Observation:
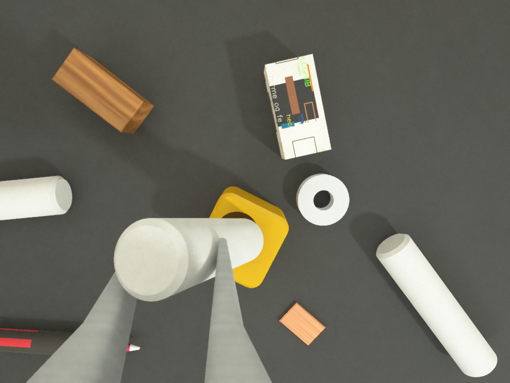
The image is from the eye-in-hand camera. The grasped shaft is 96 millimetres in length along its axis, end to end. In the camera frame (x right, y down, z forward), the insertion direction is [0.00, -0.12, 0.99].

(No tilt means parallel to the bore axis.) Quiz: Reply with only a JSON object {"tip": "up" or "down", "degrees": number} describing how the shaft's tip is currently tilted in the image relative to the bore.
{"tip": "down", "degrees": 10.7}
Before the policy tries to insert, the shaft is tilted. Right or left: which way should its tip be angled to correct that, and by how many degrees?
Left, 13.9 degrees
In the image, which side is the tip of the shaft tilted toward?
Right
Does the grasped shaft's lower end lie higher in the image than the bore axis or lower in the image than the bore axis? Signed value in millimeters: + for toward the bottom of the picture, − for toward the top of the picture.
2.6
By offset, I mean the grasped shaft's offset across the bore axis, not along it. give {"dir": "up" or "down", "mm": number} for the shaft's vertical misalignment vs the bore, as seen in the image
{"dir": "down", "mm": 2.6}
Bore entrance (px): [236, 232]
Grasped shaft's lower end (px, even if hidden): [243, 240]
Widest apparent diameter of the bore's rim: 43 px
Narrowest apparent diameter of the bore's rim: 42 px
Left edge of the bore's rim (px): [215, 232]
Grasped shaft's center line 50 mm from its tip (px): [208, 247]
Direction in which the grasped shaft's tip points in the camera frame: [0.24, 0.07, 0.97]
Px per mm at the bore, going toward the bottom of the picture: 1.9
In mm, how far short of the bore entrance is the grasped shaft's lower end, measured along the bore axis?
Unclear when looking along the axis: roughly 0 to 21 mm. A look from the side would settle it.
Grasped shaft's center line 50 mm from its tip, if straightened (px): [239, 272]
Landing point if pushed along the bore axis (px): [243, 237]
